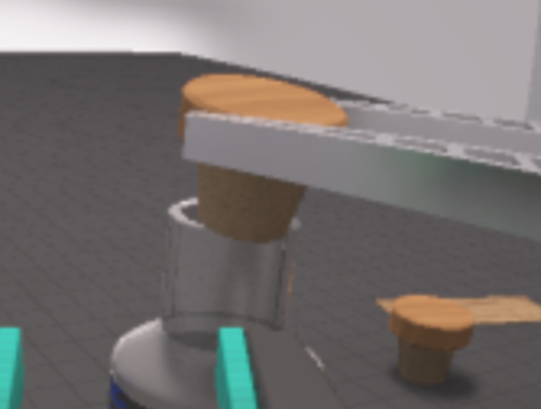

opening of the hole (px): [234, 215]
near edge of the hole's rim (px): [232, 229]
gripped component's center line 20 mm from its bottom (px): [258, 142]
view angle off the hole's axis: 75°
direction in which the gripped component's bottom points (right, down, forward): [-0.12, 0.86, 0.49]
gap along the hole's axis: 2 mm
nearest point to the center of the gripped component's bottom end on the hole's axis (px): [235, 207]
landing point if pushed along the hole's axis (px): [242, 230]
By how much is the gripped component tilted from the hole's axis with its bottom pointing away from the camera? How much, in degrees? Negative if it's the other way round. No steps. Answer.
9
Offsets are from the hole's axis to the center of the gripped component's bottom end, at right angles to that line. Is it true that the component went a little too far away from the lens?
No
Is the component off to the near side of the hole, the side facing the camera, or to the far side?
near
